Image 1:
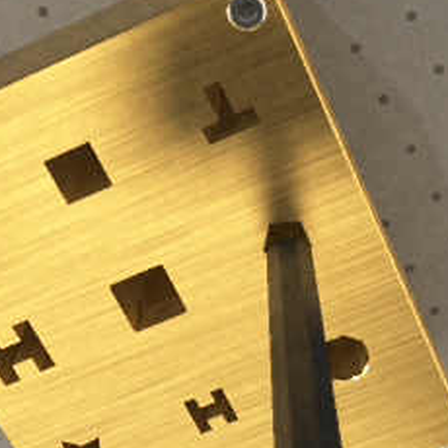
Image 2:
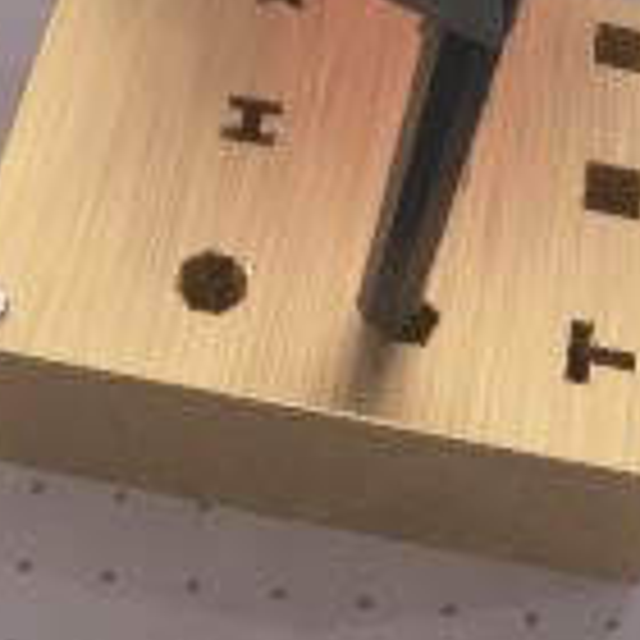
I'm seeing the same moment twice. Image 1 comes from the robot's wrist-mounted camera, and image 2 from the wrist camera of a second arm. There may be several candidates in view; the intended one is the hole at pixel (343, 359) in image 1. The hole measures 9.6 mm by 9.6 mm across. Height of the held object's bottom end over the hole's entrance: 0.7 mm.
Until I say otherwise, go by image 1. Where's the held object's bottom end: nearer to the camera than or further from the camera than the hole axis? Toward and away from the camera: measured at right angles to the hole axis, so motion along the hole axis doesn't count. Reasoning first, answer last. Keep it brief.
Image 1: leading end at [290, 259], hole at [343, 359]
Image 2: leading end at [387, 306], hole at [212, 281]
Let g be the gap along the axis, d the offset away from image 1's camera, and s the offset to the right in image 1
s ≈ -6.6 mm
In image 1 it looks -19.4 mm out along the axis: 0.55 g + 0.83 d + 0.03 s = -19.4
In image 2 it looks 24.1 mm across the axis (right is positive): -0.91 d - 0.42 s = 24.1
Solving: g = 0.5 mm, d = -23.4 mm
Final answer: nearer
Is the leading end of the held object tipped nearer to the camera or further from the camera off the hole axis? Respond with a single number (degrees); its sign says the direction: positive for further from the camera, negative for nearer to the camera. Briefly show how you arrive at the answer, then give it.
Leading end at [290, 259]
50 mm back along its center line: [306, 424]
If it were straight, that would be at [313, 431]
The difference has a component of 8.1 px nearer to the camera
At about 6.41 px/mm, that's 8.1 / 6.41 = 1.3 mm
Its tail end leans asin(1.3 / 50) = 1° that way, so its leading end points further from the camera
Final answer: +1
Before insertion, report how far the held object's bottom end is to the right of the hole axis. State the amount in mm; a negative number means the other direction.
-6.6
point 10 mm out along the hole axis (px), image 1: [350, 389]
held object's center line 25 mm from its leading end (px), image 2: [417, 208]
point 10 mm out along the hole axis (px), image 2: [213, 243]
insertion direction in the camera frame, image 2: [0.01, 0.44, 0.90]
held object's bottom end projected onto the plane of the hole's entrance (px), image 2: [387, 309]
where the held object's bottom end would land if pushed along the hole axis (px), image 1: [289, 257]
